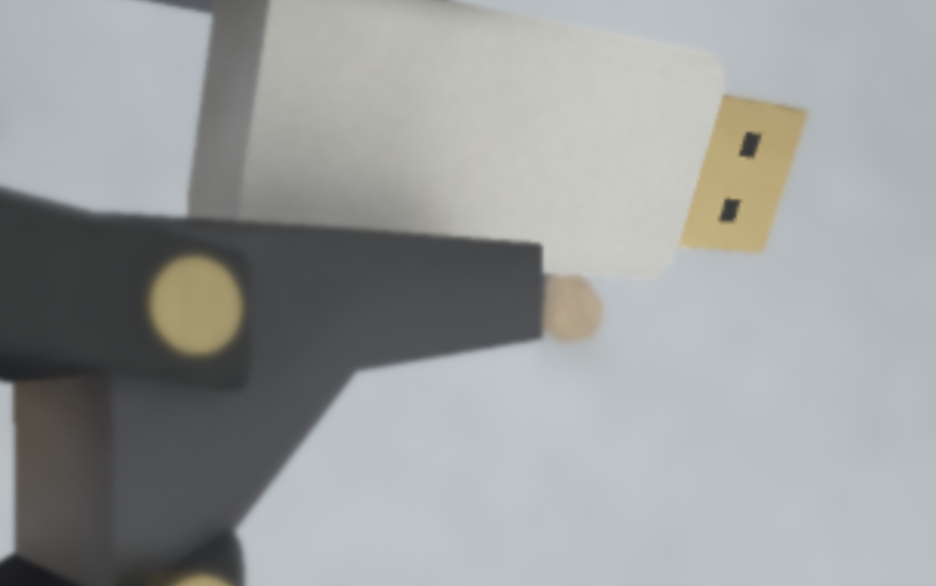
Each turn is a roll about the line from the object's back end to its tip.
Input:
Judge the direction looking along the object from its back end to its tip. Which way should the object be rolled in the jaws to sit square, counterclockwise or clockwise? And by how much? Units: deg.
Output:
Counterclockwise, 23°
